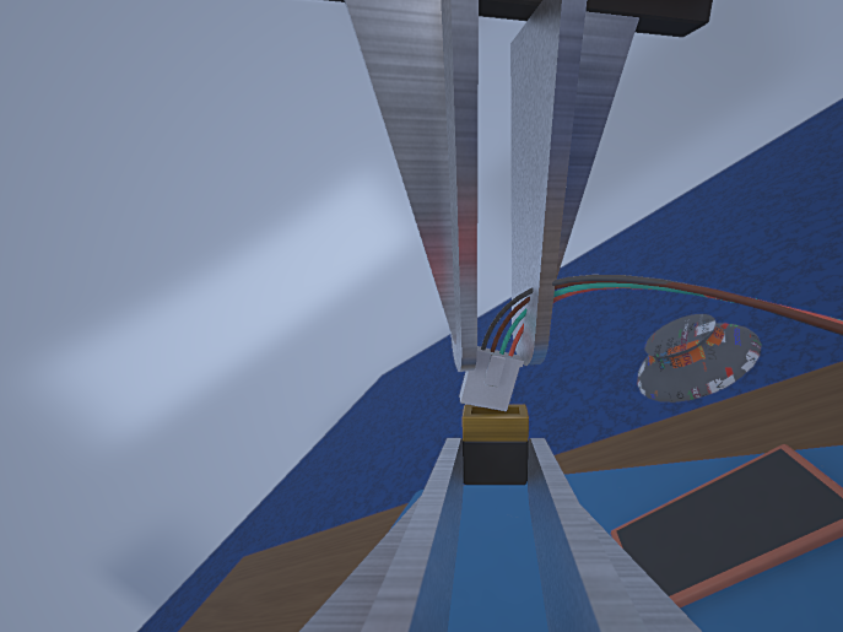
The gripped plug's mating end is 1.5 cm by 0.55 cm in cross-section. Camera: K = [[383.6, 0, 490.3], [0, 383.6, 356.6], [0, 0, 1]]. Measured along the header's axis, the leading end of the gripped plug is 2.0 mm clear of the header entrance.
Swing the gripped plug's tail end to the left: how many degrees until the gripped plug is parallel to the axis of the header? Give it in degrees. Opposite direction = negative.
15

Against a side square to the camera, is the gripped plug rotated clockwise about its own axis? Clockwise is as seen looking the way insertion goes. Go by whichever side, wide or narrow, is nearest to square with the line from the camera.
no

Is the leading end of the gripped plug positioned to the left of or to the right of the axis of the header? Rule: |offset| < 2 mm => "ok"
left

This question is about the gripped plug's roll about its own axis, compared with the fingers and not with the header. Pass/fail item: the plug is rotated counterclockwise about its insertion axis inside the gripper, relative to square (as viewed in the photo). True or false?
False

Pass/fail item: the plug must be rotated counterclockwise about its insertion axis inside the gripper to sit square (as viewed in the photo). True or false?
True

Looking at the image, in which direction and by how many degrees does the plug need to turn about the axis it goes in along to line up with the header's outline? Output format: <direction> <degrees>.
clockwise 8

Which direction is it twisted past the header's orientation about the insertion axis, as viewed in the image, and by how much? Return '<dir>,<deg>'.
counterclockwise,8

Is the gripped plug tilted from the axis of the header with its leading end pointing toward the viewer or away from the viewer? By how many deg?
0°

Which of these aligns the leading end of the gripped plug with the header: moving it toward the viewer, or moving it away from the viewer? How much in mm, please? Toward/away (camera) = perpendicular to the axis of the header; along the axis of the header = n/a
0 mm

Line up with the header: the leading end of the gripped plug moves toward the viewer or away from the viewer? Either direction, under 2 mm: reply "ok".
ok
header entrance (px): (495, 410)
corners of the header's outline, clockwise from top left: (471, 406), (518, 406), (520, 413), (471, 413)
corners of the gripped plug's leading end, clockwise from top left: (459, 396), (503, 405), (506, 412), (460, 403)
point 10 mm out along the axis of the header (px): (495, 380)
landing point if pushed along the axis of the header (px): (482, 410)
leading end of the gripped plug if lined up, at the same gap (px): (495, 404)
